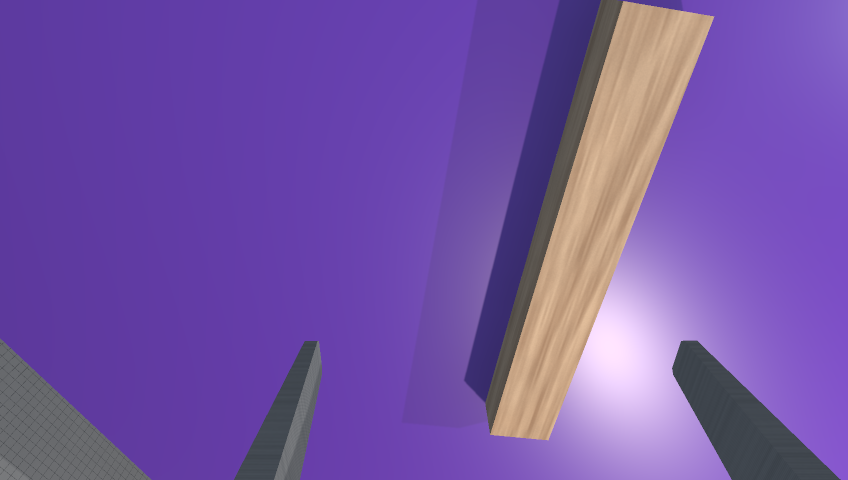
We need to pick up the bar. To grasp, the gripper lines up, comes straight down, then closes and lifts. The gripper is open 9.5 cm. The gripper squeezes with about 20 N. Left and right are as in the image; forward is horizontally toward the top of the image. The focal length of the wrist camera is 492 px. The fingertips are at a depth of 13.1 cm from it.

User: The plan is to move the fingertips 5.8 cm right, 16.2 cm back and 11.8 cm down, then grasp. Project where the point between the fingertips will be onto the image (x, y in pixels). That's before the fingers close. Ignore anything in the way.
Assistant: [544, 422]

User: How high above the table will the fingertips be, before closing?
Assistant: 0.9 cm

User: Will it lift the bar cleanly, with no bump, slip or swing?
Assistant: No

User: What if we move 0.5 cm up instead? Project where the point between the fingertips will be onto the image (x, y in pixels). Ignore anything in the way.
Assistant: [502, 367]

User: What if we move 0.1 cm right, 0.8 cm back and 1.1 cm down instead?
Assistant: [495, 350]
